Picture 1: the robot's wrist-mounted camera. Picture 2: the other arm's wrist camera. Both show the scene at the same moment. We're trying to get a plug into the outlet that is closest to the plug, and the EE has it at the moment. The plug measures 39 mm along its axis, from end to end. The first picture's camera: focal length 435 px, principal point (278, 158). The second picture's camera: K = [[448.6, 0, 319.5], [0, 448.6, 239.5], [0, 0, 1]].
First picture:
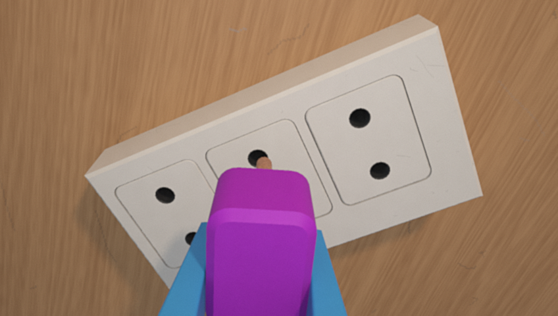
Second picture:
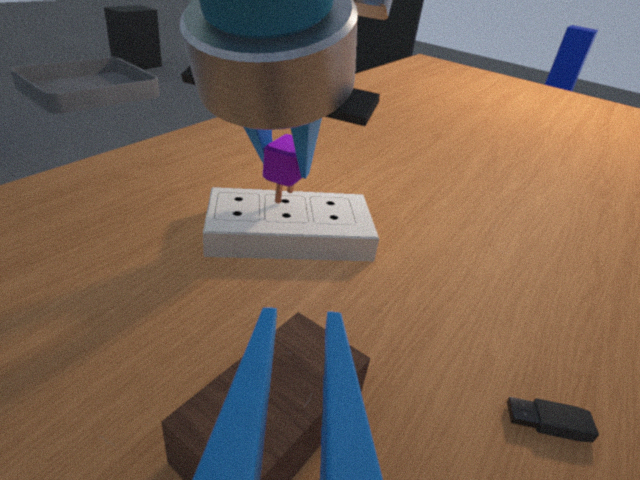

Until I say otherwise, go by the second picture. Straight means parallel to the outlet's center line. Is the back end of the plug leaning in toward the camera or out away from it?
away

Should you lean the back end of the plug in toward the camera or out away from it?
toward

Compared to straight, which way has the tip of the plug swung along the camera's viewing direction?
Toward the camera

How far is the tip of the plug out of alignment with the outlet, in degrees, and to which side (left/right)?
2 degrees, left

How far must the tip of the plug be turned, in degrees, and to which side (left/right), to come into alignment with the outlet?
2 degrees, right

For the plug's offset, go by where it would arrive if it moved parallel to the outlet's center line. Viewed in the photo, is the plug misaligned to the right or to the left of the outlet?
Left

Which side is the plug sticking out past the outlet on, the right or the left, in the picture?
left

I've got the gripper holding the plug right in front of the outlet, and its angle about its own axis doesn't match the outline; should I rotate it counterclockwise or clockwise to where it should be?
Rotate it 28° counterclockwise.

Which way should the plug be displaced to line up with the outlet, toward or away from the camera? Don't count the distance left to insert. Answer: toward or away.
toward

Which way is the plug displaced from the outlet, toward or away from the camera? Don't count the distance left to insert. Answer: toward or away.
away
